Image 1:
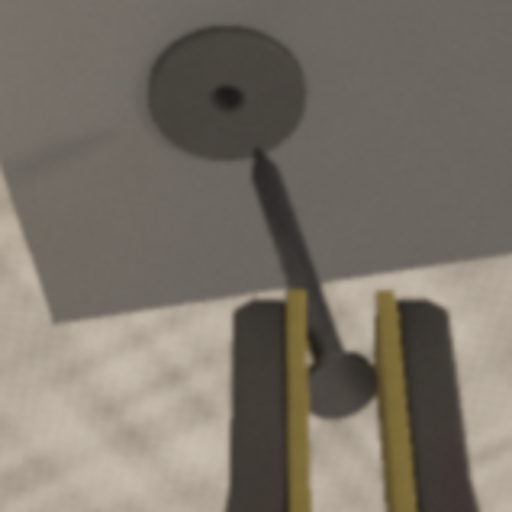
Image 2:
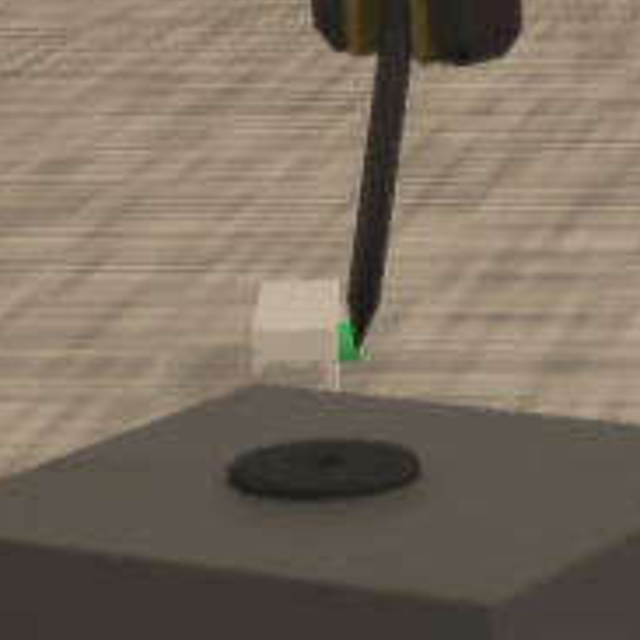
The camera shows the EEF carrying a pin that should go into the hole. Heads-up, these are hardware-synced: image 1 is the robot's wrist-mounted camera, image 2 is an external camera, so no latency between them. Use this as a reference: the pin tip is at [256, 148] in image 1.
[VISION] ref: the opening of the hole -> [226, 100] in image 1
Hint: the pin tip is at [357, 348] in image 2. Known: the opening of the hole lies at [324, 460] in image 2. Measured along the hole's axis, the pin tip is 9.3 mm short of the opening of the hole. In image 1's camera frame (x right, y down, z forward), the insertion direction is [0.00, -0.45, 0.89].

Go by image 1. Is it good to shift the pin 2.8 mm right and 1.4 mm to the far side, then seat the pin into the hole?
No. That move goes the wrong way. Swing the pin's back end 12 degrees left, pivoting on its tip. Move the pin 2.8 mm left and 1.4 mm to the far side. Then guide it straight in.
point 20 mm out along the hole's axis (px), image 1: [222, 237]
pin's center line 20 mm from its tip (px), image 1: [307, 294]
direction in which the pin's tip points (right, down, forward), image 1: [-0.21, -0.43, 0.88]
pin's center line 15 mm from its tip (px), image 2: [380, 170]
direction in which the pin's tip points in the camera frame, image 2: [-0.16, 0.92, 0.35]
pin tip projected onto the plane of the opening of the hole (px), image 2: [362, 462]
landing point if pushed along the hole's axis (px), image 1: [256, 88]
